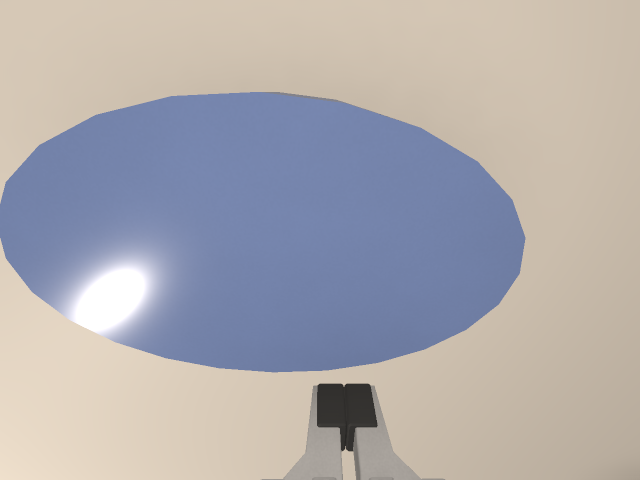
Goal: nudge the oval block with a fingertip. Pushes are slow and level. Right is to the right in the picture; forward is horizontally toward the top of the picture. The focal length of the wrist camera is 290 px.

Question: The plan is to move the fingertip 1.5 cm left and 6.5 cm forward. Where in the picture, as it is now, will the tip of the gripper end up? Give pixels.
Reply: (300, 249)

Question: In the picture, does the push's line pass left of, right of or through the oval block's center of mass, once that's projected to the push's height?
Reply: Right of it

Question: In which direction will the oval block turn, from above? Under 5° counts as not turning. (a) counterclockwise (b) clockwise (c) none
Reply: a
